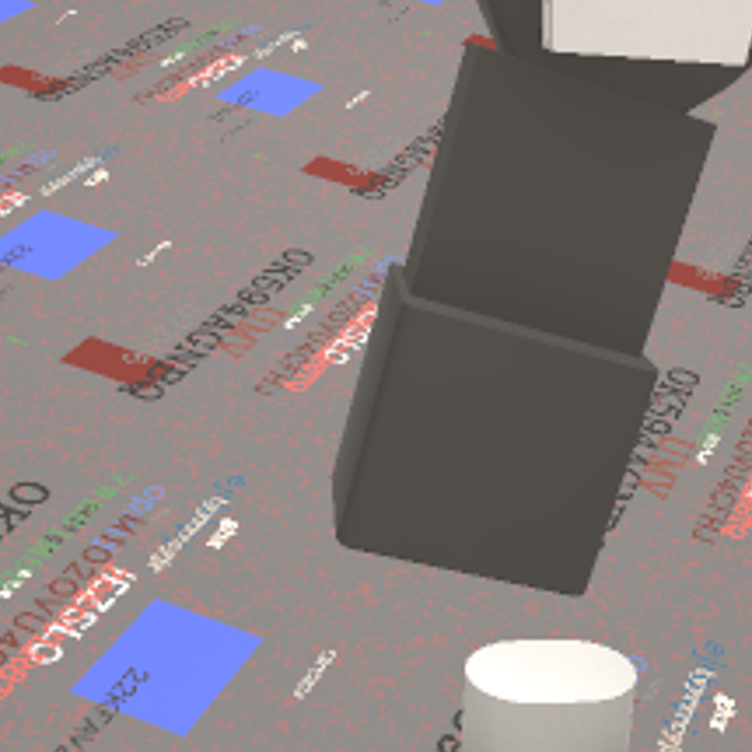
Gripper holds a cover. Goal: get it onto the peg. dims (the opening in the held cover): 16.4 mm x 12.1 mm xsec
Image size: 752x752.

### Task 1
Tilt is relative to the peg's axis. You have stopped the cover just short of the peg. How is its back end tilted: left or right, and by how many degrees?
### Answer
Right, 12°

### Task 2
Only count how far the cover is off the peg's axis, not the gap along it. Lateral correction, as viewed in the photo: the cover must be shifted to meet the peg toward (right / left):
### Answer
Right

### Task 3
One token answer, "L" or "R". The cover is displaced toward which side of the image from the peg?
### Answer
L

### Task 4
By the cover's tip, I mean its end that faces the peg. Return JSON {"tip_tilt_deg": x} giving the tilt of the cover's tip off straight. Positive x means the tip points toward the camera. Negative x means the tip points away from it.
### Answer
{"tip_tilt_deg": 4}
